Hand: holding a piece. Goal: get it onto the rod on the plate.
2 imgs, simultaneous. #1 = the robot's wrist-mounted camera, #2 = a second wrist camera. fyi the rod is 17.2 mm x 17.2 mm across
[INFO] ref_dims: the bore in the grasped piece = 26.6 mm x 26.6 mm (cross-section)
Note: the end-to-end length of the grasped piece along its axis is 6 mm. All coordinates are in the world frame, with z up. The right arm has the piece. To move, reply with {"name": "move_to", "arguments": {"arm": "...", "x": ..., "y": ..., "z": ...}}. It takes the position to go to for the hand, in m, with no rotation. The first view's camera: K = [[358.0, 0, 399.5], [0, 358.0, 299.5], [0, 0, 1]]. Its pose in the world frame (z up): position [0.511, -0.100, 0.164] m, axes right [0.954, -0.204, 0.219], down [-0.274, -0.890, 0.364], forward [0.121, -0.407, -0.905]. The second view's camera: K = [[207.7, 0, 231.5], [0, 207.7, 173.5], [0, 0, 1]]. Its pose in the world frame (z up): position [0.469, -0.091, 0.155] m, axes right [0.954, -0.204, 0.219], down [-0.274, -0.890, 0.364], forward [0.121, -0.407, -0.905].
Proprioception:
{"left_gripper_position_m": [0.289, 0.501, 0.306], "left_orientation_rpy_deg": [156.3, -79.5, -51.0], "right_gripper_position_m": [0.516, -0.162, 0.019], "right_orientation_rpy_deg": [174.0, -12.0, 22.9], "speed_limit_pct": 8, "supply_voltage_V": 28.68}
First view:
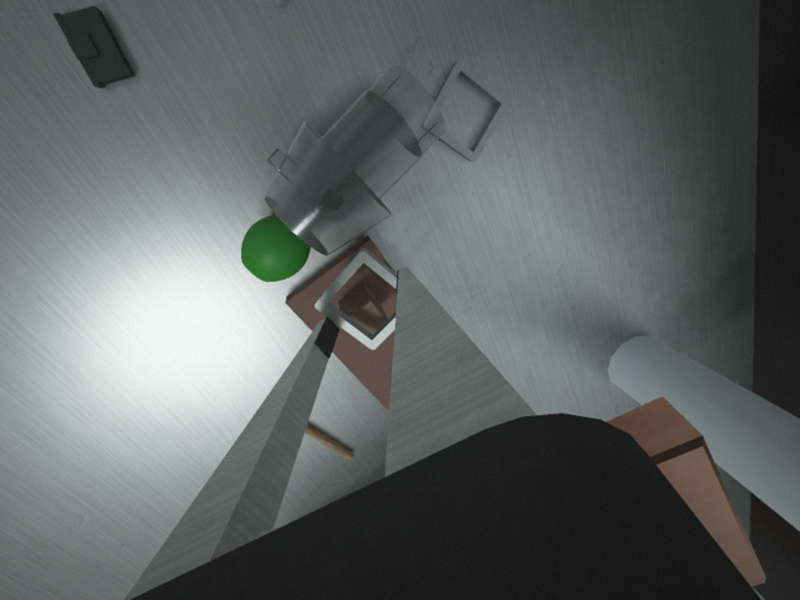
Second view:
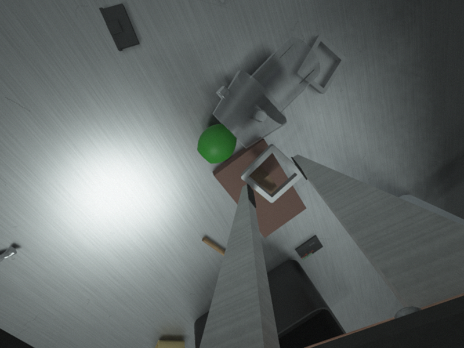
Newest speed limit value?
8%
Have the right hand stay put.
{"name": "move_to", "arguments": {"arm": "right", "x": 0.516, "y": -0.162, "z": 0.019}}
